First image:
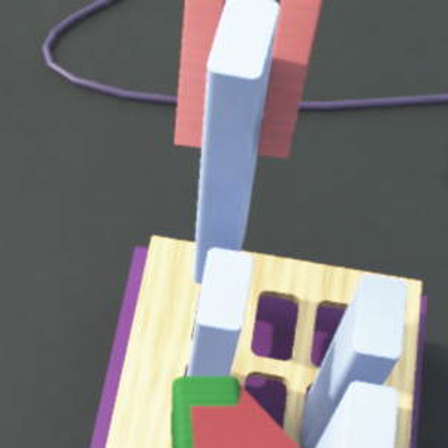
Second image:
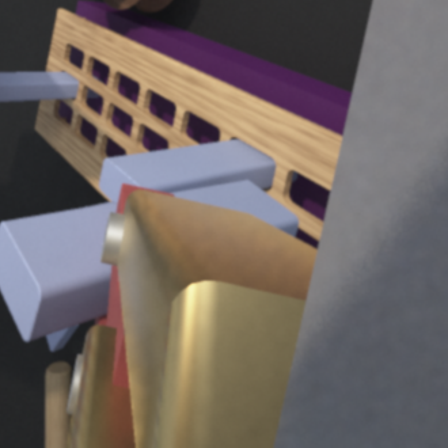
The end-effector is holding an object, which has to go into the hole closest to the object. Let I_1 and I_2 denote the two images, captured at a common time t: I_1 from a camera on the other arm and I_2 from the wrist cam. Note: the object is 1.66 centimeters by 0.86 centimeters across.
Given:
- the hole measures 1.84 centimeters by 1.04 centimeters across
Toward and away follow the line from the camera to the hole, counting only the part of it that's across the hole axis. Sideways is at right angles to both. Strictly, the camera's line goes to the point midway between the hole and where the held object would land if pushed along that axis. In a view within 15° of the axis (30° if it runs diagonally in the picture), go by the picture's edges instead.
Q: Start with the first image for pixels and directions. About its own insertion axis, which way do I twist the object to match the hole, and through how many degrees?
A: Counterclockwise, through 3.9 degrees.
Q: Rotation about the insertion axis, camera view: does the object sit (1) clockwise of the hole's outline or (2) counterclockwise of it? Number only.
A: 1
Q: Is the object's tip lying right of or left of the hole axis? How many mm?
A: 2.1 mm left
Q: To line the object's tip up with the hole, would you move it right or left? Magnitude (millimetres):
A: 2.1 mm right
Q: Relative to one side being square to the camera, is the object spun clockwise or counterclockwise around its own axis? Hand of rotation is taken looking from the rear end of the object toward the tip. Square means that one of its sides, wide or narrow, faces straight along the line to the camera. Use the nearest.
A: Clockwise
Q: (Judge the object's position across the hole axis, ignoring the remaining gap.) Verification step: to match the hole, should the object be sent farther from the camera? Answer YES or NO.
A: NO
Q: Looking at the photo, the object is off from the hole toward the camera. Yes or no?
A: No
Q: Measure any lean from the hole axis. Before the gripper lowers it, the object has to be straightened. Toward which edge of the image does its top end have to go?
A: Right
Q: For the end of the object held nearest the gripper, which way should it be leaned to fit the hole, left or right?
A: right
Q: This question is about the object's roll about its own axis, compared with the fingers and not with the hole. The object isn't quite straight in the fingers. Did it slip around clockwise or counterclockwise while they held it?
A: It slipped around clockwise, 4.6 degrees.
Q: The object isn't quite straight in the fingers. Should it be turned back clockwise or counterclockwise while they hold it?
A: It should be turned back counterclockwise, 4.6 degrees.
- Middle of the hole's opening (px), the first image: (217, 314)
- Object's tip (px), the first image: (219, 255)
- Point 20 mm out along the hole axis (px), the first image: (225, 272)
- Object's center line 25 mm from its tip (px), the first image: (226, 188)
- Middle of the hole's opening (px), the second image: (313, 201)
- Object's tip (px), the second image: (266, 213)
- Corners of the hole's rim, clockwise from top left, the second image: (288, 166), (348, 200), (340, 239), (281, 201)
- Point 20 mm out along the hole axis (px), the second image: (269, 215)
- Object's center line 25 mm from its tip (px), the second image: (194, 231)
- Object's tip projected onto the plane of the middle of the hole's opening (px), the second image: (319, 196)
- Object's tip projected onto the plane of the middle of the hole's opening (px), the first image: (209, 307)
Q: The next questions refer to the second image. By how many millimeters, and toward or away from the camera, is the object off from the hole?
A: 2.5 mm toward the camera.
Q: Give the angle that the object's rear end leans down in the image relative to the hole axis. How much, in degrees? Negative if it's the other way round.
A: -1.8
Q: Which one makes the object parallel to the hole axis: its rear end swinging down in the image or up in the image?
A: Down
